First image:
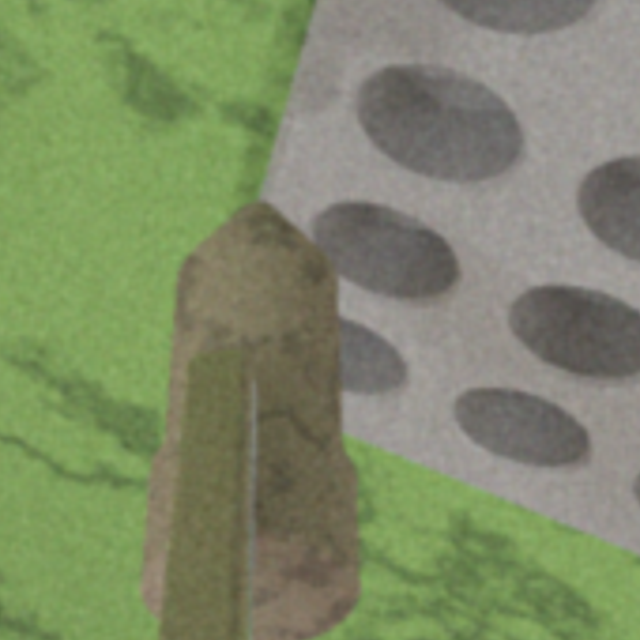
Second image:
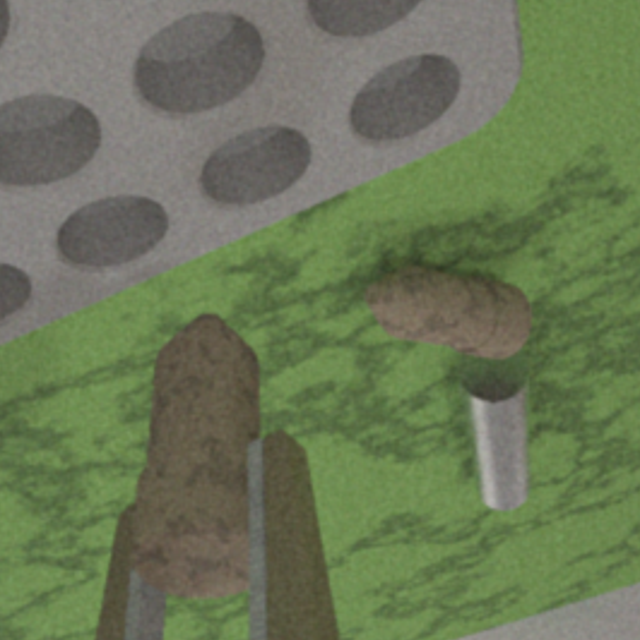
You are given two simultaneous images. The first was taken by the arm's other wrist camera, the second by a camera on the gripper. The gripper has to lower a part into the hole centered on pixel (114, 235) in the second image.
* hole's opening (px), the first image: (435, 130)
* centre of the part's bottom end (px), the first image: (259, 216)
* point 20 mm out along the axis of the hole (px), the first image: (374, 289)
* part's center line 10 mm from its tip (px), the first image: (257, 293)
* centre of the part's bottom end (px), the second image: (208, 321)
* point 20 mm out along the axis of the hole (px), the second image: (144, 347)
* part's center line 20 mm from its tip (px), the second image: (205, 425)
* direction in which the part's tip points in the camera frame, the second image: [0.00, -0.68, 0.74]
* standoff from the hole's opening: 12.5 mm
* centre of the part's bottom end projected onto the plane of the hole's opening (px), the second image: (188, 257)
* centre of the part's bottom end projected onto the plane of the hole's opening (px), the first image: (301, 124)

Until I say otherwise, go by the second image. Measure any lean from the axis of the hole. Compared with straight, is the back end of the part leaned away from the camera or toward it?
Toward the camera

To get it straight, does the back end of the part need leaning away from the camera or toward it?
Away from the camera

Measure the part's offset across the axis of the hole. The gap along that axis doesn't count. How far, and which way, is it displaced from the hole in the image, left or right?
9.8 mm right

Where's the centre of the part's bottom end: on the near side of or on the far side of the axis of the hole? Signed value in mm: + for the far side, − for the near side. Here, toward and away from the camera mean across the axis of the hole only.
+10.8

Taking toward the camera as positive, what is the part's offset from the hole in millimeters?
-10.8 mm

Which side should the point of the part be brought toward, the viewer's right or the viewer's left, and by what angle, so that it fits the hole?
The viewer's left, 14°

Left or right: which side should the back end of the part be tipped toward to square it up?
Right
